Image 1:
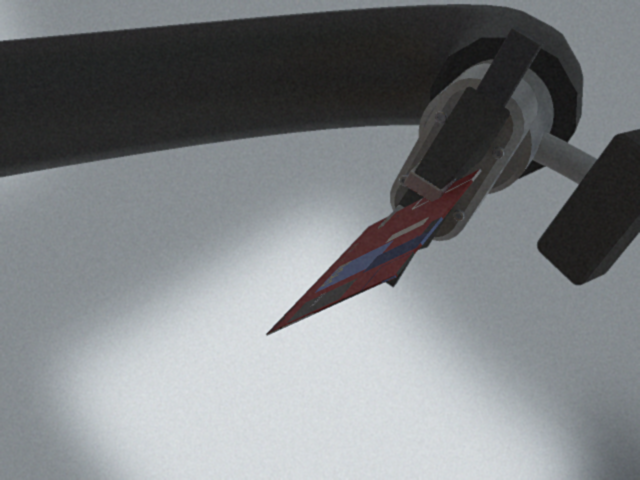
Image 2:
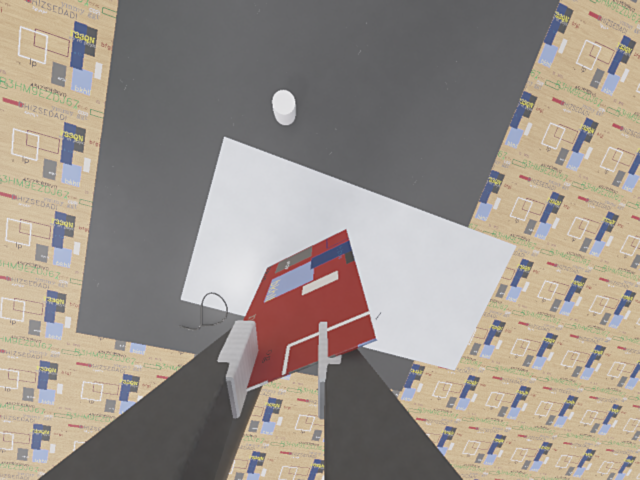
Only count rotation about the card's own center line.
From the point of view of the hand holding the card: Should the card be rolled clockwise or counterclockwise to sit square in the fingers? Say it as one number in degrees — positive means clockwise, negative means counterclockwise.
28

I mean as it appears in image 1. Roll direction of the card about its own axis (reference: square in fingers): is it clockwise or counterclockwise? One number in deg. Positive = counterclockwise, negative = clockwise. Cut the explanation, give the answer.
-28

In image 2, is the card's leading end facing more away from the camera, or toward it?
Away
